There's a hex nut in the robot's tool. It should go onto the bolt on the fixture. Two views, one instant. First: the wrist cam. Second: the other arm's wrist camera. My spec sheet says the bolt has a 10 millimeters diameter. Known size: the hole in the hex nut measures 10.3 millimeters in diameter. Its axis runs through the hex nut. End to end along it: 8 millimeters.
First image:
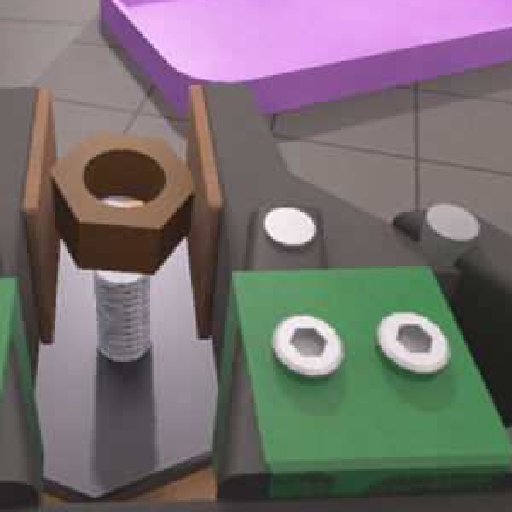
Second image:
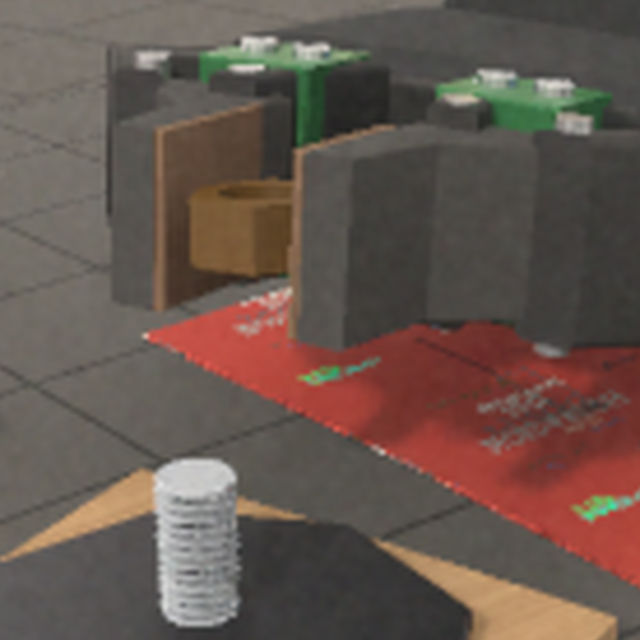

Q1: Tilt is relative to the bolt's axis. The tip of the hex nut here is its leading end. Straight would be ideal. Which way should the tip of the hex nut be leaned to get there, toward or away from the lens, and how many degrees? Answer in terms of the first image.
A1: Toward the lens, 7°

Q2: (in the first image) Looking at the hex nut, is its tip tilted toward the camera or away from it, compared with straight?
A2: away

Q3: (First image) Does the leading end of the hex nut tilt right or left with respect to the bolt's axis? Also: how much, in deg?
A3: Left, 4 degrees

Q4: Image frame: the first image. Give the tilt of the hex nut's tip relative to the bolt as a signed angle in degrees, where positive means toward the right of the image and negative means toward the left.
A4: -4°

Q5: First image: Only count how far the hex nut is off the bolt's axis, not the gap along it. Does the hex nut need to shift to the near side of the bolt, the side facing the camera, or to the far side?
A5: far

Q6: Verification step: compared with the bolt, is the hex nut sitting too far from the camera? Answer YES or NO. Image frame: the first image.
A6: NO
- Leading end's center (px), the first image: (120, 224)
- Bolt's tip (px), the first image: (121, 262)
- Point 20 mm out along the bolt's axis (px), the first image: (118, 164)
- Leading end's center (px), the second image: (264, 260)
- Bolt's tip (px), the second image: (194, 475)
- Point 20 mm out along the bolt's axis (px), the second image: (188, 321)
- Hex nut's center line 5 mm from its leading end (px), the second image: (263, 220)
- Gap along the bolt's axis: 22.1 mm
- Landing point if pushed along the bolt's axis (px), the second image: (267, 424)
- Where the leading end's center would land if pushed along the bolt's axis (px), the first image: (123, 341)
